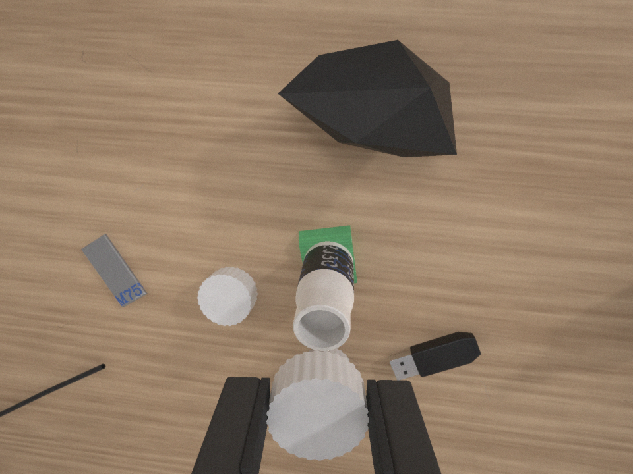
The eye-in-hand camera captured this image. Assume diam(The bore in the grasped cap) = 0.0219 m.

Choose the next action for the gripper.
Tilt the grasped cap's tail end 3° left and 8° to the far side, pivoting on its leading end. Move the grasped cap 1.0 mm left and 1.1 mm to the far side. Then push it straight on.
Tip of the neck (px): [321, 329]
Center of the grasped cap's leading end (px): [318, 389]
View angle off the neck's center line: 40°
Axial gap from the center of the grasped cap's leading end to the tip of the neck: 28.7 mm
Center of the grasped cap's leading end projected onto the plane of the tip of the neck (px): [324, 327]
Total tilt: 8°
